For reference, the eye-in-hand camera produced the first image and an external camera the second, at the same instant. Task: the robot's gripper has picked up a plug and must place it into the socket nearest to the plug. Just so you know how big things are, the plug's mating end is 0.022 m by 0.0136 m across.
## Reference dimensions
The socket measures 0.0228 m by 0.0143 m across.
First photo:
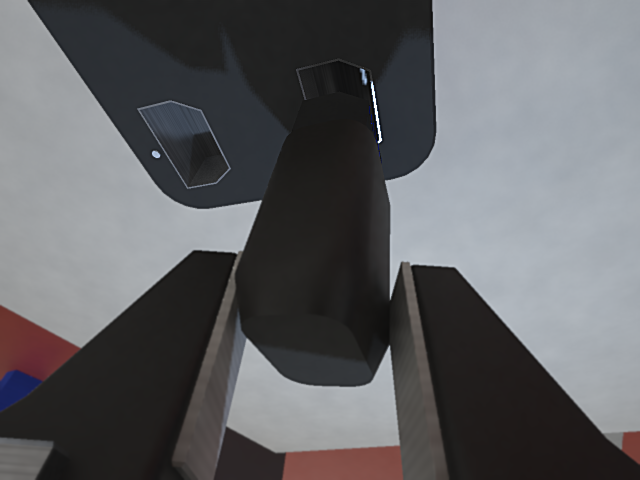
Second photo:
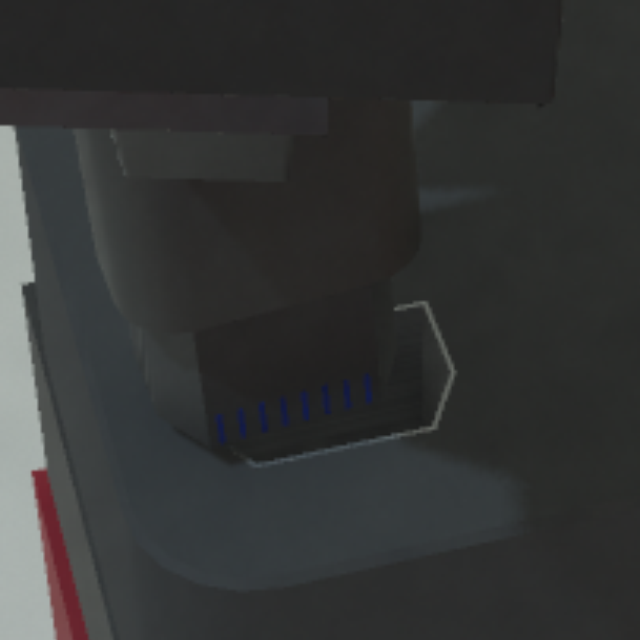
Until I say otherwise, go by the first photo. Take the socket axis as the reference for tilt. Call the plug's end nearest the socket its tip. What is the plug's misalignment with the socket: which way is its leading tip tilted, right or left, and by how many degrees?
Right, 3 degrees

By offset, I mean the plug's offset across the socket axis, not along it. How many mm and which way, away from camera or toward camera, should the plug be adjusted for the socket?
4.3 mm toward the camera.

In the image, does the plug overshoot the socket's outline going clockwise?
No.

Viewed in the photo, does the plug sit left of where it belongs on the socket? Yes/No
No

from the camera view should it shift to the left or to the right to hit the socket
to the left

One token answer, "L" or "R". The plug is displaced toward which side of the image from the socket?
R

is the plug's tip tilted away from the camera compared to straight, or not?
no

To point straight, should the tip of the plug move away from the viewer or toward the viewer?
away

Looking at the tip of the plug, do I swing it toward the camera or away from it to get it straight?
Away
